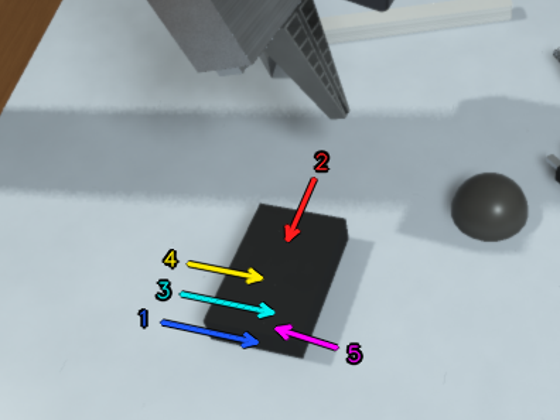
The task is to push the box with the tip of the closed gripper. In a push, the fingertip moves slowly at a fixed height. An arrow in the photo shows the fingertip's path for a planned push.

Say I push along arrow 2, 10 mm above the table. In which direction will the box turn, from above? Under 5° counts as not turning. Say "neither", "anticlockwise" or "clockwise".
neither
